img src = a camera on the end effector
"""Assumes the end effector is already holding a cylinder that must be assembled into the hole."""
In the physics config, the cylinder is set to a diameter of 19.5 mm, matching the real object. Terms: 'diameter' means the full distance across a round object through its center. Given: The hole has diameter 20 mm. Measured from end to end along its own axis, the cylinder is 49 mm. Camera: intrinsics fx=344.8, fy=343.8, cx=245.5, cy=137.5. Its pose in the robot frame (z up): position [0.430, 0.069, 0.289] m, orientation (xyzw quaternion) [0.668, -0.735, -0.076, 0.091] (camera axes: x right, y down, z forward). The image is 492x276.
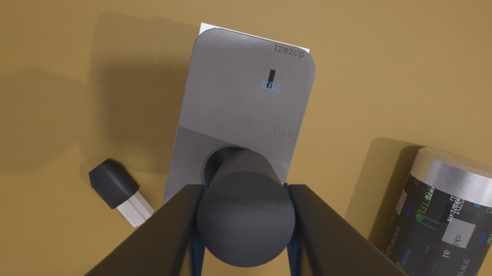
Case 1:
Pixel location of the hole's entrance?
(232, 175)

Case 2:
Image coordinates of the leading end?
(245, 178)

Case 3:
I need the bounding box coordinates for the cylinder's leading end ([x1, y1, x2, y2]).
[217, 150, 274, 206]

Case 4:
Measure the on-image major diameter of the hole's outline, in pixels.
58 px

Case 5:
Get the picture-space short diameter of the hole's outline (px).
54 px

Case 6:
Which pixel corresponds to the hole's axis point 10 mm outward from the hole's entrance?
(232, 185)

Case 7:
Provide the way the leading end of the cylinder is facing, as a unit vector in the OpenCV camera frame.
[0.00, -0.05, 1.00]

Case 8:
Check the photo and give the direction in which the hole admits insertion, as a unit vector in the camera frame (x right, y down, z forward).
[-0.03, -0.23, 0.97]

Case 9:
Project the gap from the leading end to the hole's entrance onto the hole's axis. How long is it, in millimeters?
2.0 mm

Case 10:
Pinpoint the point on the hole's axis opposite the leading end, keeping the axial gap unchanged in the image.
(232, 177)

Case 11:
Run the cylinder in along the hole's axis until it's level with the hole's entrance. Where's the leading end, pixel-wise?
(245, 176)

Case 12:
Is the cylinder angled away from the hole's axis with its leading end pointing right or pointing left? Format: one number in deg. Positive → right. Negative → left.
1

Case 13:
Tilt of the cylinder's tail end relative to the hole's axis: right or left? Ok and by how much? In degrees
Left, 1 degree

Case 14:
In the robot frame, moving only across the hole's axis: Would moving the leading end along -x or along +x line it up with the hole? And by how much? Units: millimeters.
+x, 0.9 mm

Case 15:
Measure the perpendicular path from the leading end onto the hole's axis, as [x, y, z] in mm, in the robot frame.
[0.9, 4.5, 0.0]

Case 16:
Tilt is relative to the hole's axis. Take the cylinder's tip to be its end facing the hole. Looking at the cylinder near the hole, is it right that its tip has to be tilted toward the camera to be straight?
Yes

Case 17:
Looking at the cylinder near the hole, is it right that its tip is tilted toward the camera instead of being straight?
No

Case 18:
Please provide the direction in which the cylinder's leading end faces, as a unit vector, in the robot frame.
[-0.19, -0.01, -0.98]

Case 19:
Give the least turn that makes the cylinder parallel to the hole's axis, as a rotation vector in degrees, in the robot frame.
[1, -11, 0]

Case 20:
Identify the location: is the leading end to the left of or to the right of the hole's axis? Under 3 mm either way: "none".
Right

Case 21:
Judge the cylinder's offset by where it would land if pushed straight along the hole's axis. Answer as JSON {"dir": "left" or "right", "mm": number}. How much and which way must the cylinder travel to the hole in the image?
{"dir": "left", "mm": 4.6}

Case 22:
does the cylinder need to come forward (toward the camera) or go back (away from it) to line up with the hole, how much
forward, 0.7 mm

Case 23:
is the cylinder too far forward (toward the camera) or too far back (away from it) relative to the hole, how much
too far back, 0.7 mm
